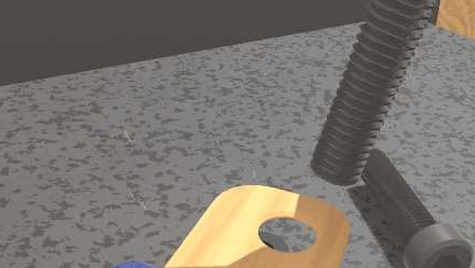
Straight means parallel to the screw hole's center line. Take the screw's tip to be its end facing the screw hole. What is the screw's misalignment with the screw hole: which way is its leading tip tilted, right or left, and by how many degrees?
Left, 10.6 degrees
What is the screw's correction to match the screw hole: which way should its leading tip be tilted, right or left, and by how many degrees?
Right, 10.6 degrees
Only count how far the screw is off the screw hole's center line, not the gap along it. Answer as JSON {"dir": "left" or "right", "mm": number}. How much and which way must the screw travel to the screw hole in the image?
{"dir": "left", "mm": 13.3}
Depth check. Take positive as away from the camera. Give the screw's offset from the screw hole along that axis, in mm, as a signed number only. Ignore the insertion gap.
+28.5
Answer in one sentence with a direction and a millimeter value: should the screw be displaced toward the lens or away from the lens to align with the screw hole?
It should be displaced 28.5 mm toward the lens.
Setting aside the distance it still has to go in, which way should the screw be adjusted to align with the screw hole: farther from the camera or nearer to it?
Nearer
